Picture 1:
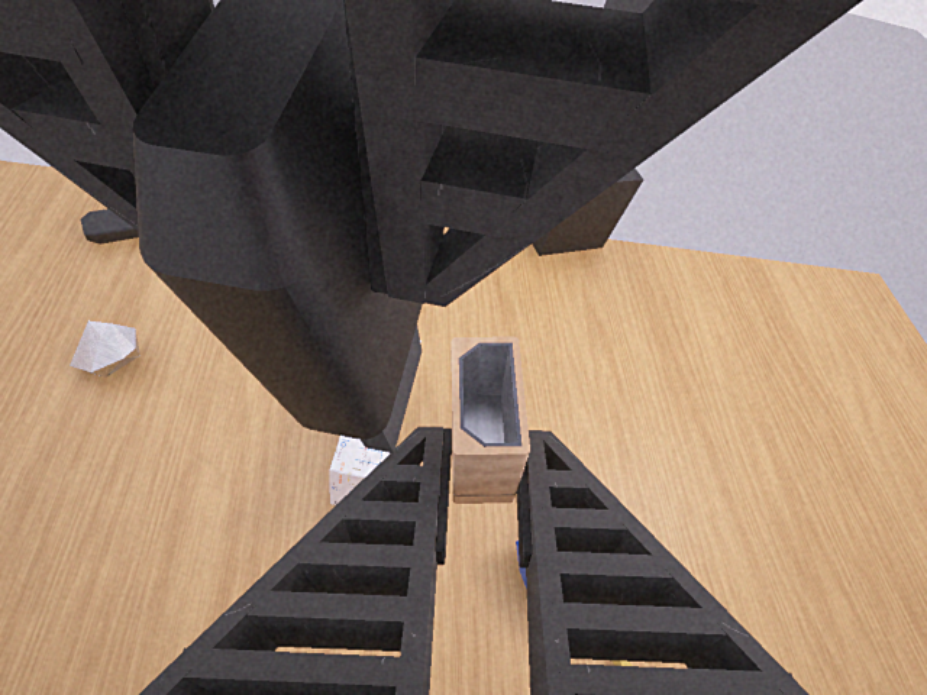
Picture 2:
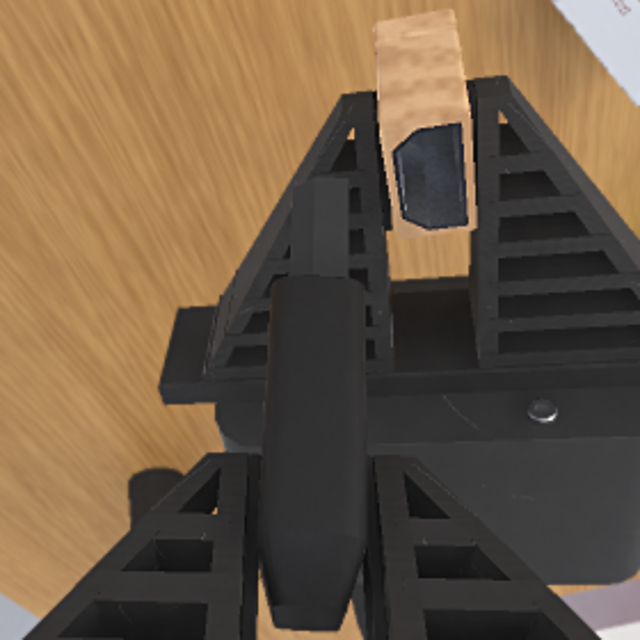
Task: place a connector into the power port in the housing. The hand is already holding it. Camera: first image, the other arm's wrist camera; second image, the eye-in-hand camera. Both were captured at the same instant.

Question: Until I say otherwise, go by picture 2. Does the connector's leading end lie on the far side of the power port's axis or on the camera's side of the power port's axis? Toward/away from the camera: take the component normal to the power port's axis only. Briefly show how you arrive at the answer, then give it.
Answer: Picture 2: tip at (318, 215), power port at (430, 181)
Picture 1: tip at (386, 396), power port at (488, 391)
Let g be the gap along the axis, d the offset away from picture 2's camera, and s the offset to the right in picture 2
s ≈ -15.1 mm
In picture 2 it looks 2.4 mm out along the axis: 0.68 g + 0.73 d + 0.07 s = 2.4
In picture 1 it looks -2.6 mm out along the axis: 0.49 g - 0.87 d + 0.04 s = -2.6
Solving: g = 1.6 mm, d = 3.2 mm
Answer: Far side
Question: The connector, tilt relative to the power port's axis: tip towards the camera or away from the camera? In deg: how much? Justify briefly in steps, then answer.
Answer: Tip at (318, 215)
50 mm back along its center line: (308, 593)
If it were straight, that would be at (311, 575)
The difference has a component of 23.3 px away from the camera
At about 3.53 px/mm, that's 23.3 / 3.53 = 6.6 mm
Its back end leans asin(6.6 / 50) = 8° that way, so its tip points towards the camera
Answer: Towards, 8°
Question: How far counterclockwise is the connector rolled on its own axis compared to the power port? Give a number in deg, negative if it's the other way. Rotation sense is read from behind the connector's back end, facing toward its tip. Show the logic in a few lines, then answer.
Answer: Across its tip, its midline runs from (292, 214) to (344, 215)
Matched to the power port, that would run from (293, 217) to (343, 212)
So it's rolled about 13° clockwise
Answer: -13
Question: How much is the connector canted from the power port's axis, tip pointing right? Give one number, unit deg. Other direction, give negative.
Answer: 1
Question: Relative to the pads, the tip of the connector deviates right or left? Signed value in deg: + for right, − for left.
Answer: 2
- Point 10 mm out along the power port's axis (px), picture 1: (492, 355)
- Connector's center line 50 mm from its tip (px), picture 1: (264, 96)
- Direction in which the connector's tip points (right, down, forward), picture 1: [0.01, 0.45, 0.89]
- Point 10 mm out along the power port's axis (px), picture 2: (436, 237)
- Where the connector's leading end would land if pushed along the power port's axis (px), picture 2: (318, 206)
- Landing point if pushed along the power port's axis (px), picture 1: (387, 401)
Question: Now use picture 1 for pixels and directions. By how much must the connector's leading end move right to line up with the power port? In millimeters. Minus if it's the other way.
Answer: 15.4
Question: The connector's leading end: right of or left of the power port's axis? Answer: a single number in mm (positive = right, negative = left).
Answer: -15.4
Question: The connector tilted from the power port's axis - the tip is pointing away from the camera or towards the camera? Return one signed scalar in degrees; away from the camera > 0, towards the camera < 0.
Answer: 7
